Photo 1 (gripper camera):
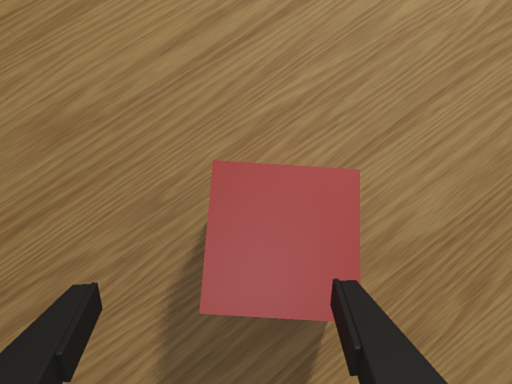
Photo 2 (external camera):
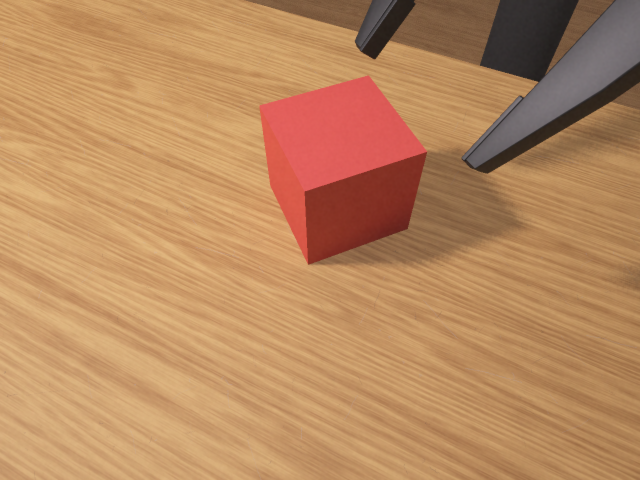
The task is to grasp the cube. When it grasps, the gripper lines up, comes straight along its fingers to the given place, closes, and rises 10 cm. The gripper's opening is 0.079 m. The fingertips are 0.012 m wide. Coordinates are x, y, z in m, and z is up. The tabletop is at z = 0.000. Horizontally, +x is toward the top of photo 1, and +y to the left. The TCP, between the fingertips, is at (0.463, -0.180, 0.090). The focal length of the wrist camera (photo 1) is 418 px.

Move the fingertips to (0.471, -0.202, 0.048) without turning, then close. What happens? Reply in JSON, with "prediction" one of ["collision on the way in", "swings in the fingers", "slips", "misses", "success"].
{"prediction": "success"}

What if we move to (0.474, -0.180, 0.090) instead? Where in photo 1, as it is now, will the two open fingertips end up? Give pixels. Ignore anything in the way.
(101, 262) and (328, 259)

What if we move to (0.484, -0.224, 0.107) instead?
(228, 226) and (474, 223)

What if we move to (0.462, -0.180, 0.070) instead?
(117, 296) and (321, 293)

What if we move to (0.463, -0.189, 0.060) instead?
(147, 295) and (338, 292)

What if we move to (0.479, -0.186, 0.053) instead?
(146, 257) and (325, 255)

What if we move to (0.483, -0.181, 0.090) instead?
(107, 236) and (329, 233)
